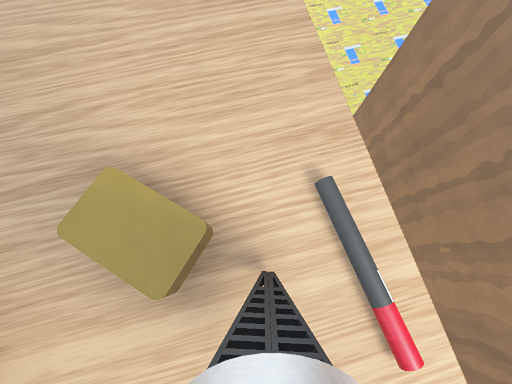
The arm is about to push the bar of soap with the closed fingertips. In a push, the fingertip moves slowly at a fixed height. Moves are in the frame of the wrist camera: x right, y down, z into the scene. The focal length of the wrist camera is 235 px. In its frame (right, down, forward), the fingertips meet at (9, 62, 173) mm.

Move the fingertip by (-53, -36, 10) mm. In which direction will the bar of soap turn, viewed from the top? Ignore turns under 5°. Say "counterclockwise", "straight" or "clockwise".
counterclockwise
